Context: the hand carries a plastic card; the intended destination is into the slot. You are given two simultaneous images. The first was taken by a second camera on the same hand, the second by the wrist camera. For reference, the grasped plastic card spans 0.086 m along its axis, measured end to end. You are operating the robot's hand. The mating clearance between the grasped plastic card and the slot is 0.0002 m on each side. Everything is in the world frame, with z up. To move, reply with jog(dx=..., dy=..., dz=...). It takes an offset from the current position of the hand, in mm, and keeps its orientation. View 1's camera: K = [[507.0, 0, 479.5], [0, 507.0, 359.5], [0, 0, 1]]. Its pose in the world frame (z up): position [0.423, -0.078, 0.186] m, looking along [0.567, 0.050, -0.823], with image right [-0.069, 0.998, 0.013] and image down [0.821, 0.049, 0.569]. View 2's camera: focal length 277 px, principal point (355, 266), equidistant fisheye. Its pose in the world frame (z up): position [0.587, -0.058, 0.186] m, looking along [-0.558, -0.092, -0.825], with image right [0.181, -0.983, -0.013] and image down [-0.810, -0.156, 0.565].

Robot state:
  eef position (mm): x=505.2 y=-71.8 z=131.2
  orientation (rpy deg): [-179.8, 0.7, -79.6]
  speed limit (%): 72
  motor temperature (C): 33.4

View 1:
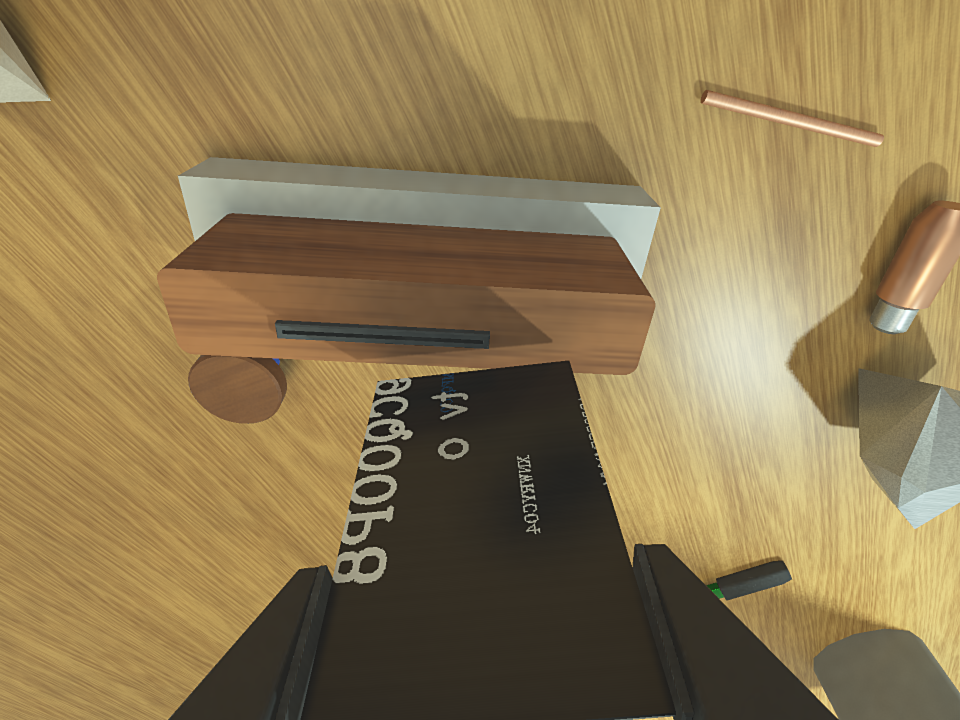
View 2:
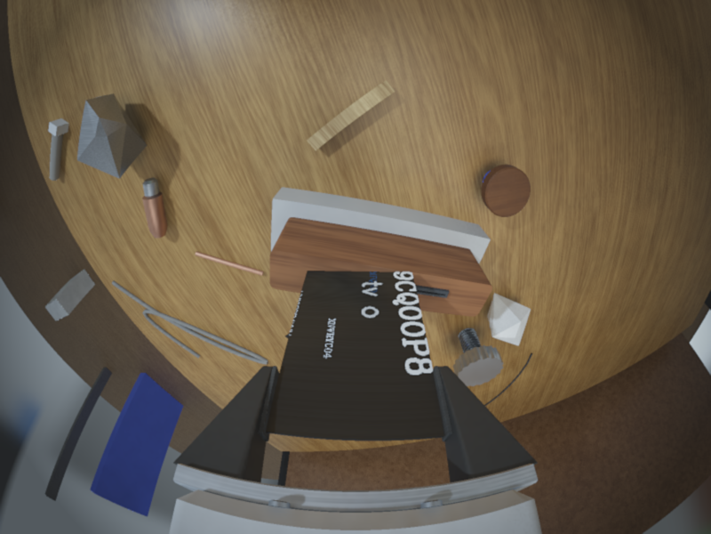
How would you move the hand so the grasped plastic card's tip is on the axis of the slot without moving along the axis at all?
jog(dx=-8.4, dy=-24.8, dz=0.0)
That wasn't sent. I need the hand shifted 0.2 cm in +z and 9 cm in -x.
jog(dx=-90.0, dy=0.0, dz=2.0)
